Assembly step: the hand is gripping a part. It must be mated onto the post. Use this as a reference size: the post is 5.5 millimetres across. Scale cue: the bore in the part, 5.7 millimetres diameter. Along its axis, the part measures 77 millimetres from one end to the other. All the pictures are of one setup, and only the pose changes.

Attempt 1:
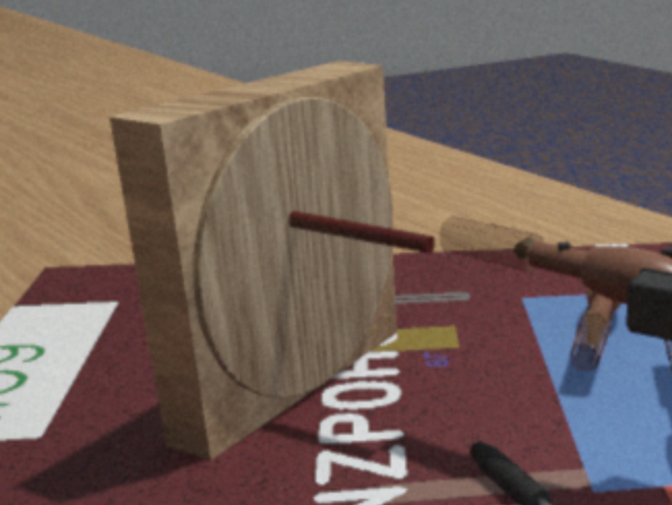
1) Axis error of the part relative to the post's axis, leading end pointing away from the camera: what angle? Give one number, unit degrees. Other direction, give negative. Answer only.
6
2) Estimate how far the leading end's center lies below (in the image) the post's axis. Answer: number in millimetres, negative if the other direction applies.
-4.3
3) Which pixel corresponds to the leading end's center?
[449, 233]
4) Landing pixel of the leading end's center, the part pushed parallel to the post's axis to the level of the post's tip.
[447, 233]
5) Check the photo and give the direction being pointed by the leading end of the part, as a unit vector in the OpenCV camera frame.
[-0.86, -0.24, 0.45]

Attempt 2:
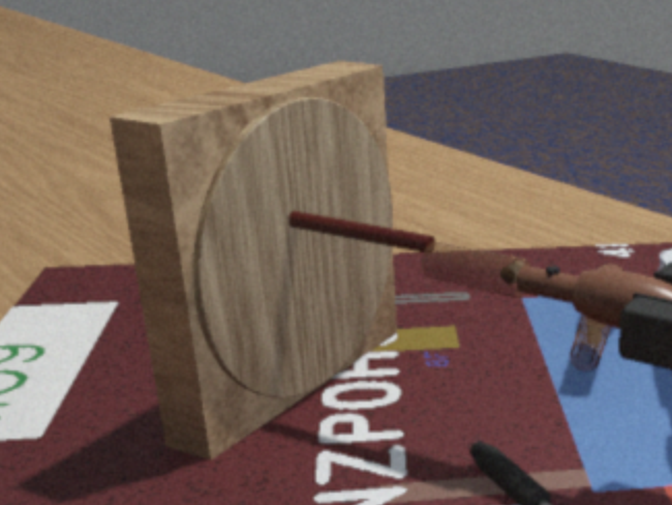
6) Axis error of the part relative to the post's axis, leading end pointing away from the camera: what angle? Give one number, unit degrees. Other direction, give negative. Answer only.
2
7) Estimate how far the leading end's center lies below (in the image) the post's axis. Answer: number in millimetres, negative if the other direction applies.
4.2
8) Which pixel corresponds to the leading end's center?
[431, 259]
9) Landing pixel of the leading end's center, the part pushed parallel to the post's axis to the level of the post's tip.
[430, 259]
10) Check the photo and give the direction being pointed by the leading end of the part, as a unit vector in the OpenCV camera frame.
[-0.89, -0.21, 0.39]

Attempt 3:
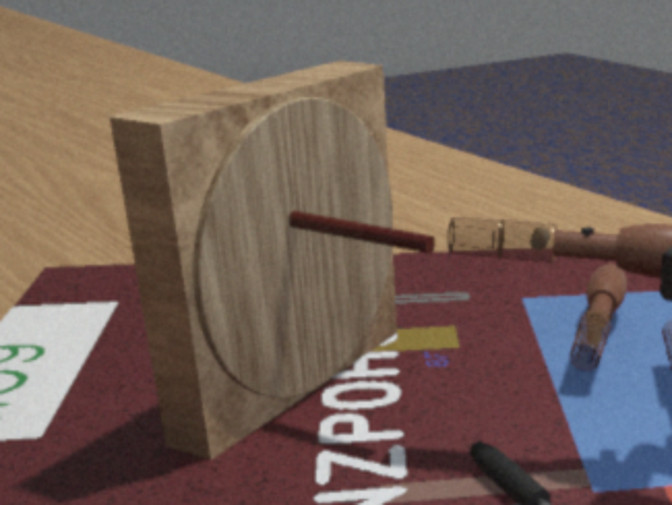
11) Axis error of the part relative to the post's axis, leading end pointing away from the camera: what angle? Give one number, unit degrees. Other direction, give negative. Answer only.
-17
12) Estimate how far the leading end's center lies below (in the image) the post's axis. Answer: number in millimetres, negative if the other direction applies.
-3.8
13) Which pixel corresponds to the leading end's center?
[451, 235]
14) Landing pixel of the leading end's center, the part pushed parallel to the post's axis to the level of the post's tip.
[435, 232]
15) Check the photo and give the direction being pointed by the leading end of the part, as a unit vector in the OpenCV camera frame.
[-0.99, -0.08, 0.09]

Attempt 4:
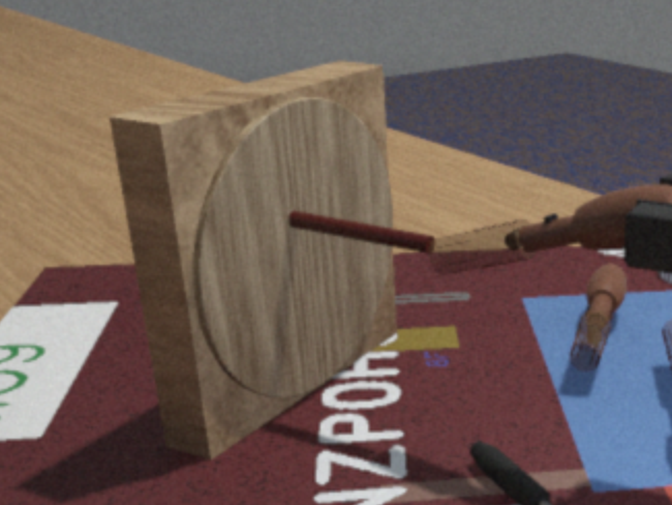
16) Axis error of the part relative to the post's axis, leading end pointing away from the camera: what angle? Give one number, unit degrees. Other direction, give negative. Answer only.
10
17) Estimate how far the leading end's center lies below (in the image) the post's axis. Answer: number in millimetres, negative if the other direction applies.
2.9
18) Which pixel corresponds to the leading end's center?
[440, 256]
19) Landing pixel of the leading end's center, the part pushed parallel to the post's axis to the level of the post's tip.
[430, 254]
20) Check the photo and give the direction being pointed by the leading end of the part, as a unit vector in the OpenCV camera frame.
[-0.85, 0.11, 0.51]

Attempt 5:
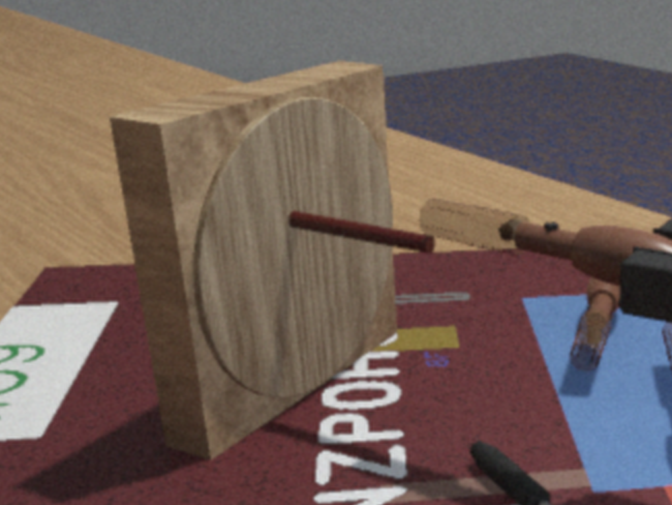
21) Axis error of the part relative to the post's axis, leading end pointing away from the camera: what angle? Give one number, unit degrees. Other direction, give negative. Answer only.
3
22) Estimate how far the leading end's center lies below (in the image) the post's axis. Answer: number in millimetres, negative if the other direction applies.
-8.0
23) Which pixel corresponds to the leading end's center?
[429, 216]
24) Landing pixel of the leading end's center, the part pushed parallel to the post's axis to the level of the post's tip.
[428, 216]
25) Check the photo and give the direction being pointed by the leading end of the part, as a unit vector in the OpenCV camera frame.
[-0.88, -0.22, 0.41]

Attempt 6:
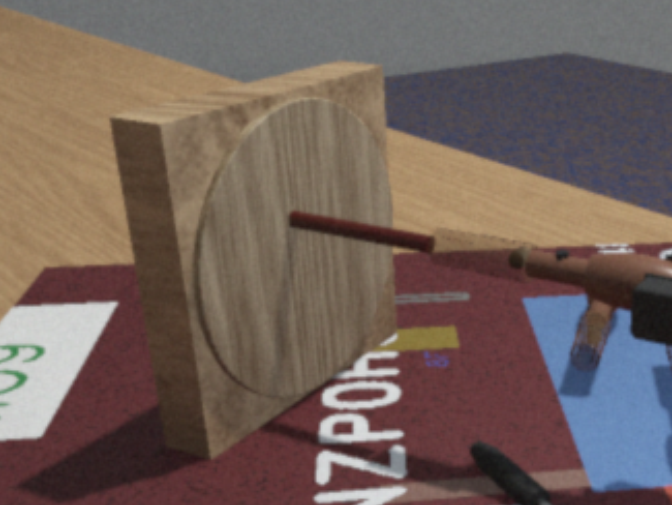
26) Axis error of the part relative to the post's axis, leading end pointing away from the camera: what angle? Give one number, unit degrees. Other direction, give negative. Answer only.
0
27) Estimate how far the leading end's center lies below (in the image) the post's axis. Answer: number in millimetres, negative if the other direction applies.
0.0
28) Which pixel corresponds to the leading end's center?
[437, 246]
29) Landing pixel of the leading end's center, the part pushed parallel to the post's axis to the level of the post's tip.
[430, 244]
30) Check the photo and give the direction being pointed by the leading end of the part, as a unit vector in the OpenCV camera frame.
[-0.91, -0.20, 0.36]

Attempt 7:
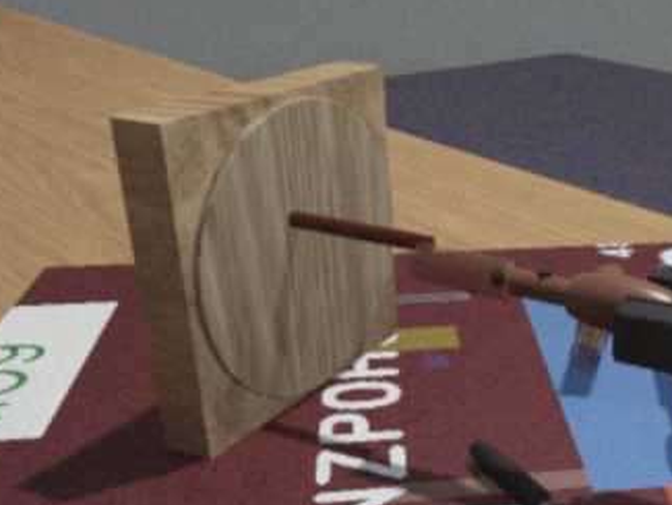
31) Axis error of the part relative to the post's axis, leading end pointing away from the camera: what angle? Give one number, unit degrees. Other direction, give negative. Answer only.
0
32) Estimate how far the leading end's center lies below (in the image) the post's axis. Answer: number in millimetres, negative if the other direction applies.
5.4
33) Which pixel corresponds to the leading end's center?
[418, 261]
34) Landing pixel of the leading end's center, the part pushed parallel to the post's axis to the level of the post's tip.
[418, 261]
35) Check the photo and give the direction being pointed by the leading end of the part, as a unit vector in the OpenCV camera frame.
[-0.91, -0.21, 0.36]

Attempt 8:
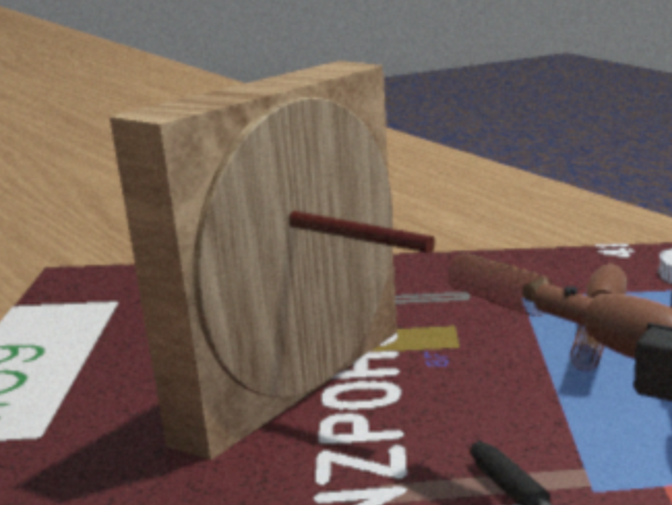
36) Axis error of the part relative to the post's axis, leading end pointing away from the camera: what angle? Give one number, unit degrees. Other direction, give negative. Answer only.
13
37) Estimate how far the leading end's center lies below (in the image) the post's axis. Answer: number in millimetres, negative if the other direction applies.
5.9
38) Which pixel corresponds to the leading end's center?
[460, 271]
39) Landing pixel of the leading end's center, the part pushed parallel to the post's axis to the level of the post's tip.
[423, 263]
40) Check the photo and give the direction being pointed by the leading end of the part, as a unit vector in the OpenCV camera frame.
[-0.79, -0.27, 0.55]
